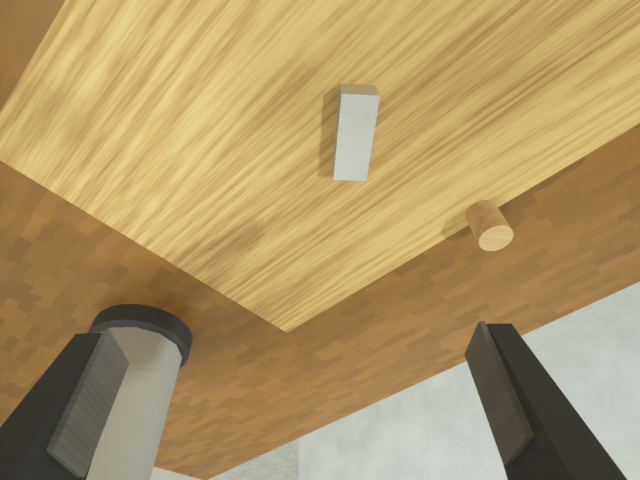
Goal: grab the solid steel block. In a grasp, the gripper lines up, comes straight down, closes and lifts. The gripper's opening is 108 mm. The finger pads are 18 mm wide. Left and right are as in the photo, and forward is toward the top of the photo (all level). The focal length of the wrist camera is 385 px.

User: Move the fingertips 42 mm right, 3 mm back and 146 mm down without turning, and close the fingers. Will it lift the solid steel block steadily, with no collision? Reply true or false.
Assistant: true

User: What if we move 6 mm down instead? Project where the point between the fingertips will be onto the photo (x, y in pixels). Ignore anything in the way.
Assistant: [297, 326]

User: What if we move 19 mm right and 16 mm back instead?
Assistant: [356, 368]

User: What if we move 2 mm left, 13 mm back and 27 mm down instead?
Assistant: [294, 301]

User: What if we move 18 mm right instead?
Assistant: [354, 340]
